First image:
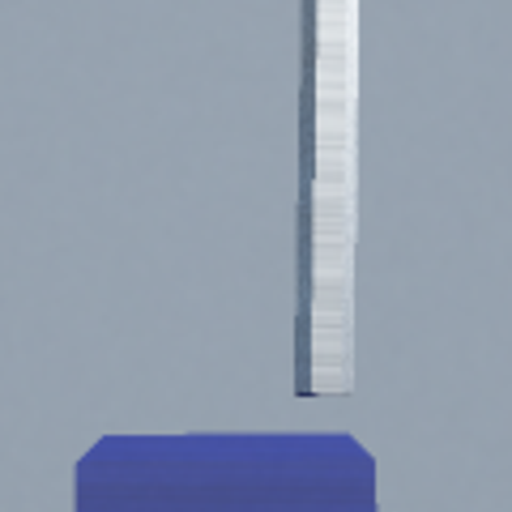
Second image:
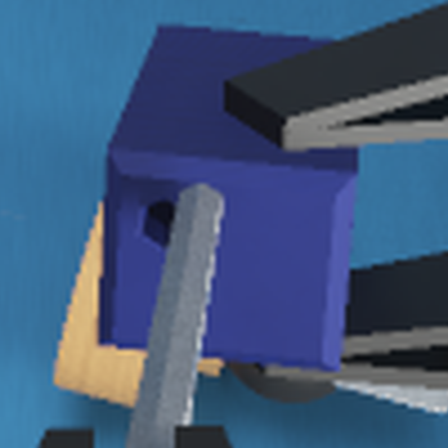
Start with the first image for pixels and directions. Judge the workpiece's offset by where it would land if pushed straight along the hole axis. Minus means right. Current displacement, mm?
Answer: -4 mm
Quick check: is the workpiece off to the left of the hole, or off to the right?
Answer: It's off to the right.
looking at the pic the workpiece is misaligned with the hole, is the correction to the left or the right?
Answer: to the left
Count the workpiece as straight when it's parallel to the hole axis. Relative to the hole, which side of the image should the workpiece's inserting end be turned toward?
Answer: Right
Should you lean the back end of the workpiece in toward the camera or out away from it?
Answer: away
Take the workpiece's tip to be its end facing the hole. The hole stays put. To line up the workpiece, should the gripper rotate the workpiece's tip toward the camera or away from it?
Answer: Rotate the tip 2° toward the camera.
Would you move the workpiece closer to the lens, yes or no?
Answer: No
